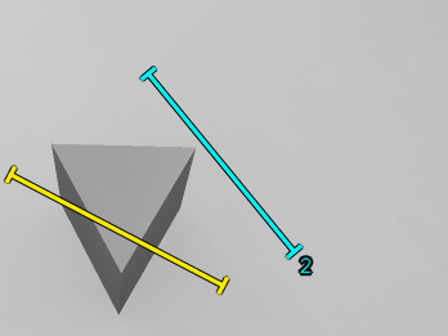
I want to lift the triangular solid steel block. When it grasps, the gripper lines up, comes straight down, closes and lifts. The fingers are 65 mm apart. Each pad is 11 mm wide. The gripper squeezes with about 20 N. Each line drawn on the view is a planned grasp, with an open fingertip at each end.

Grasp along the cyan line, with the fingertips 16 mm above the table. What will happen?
The fingers miss it, and close on air.
